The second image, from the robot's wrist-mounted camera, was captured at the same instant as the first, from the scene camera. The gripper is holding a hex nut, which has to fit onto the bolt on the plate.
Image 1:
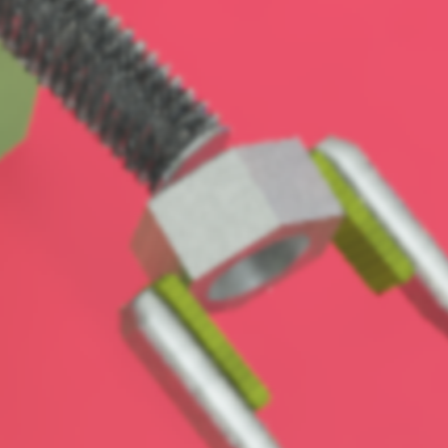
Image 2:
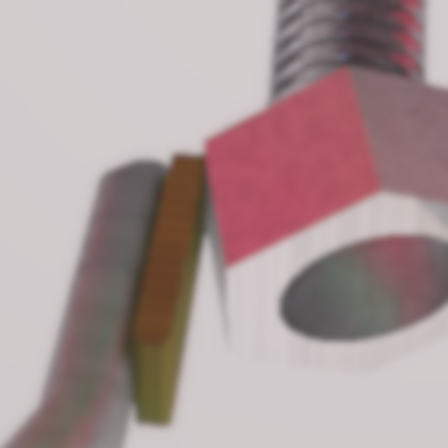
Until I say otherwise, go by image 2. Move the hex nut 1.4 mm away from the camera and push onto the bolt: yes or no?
No. Tilt the hex nut's back end 15 deg left, pivoting on its leading end. Then make that move, and guide it straight on.
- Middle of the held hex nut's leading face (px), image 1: (211, 189)
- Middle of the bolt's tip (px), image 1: (195, 165)
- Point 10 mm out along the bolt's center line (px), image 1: (274, 243)
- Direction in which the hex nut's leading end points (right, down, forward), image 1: [-0.42, -0.78, 0.47]
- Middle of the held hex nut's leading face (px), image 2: (341, 161)
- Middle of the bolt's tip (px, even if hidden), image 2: (344, 142)
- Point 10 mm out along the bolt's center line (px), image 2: (335, 295)
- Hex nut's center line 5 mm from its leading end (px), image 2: (360, 234)
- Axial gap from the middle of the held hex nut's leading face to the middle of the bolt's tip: 2.2 mm
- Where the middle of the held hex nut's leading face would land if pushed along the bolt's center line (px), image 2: (343, 129)
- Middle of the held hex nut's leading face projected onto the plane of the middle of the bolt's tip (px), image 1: (193, 172)
